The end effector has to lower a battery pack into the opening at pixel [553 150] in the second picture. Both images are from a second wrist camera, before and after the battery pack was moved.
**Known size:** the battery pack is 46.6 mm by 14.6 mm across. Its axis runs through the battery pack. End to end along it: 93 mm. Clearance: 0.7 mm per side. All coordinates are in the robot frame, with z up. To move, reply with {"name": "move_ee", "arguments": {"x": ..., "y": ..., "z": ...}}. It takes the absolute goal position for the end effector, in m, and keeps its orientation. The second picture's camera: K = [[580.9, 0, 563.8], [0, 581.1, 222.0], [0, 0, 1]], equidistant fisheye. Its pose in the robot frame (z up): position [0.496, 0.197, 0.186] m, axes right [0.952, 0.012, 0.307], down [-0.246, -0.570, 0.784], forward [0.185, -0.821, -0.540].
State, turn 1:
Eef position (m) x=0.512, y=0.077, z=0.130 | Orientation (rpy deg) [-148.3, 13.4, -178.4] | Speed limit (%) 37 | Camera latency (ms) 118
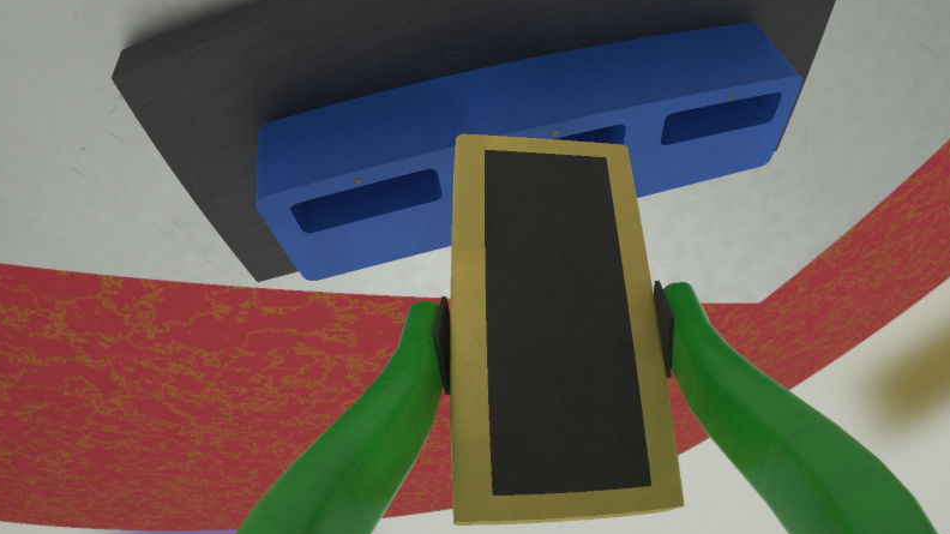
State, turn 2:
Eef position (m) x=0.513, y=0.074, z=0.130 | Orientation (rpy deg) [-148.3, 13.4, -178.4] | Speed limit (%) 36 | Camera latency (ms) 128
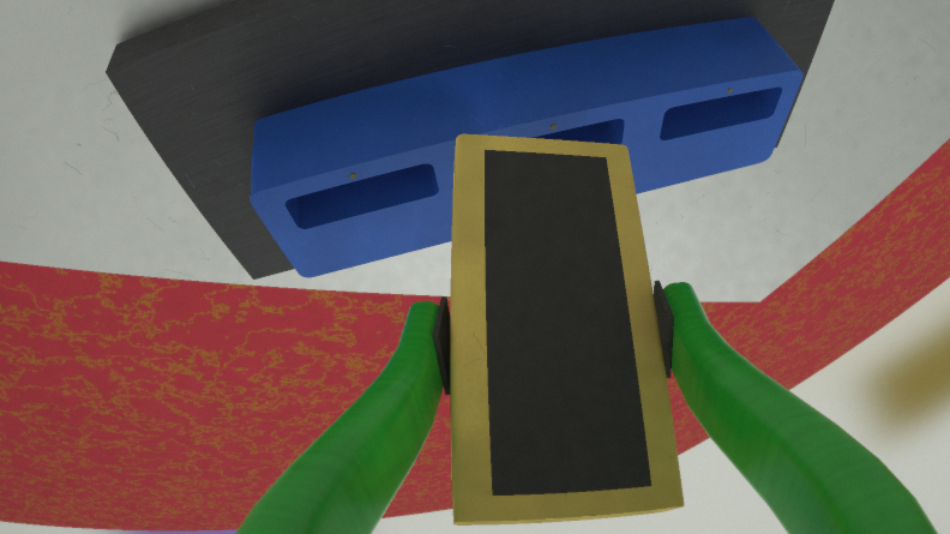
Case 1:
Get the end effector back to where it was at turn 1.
{"name": "move_ee", "arguments": {"x": 0.512, "y": 0.077, "z": 0.130}}
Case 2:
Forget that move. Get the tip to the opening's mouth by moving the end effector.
{"name": "move_ee", "arguments": {"x": 0.522, "y": 0.055, "z": 0.112}}
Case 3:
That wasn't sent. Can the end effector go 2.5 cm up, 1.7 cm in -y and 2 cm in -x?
{"name": "move_ee", "arguments": {"x": 0.493, "y": 0.057, "z": 0.155}}
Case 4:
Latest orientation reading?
[-148.3, 13.4, -178.4]
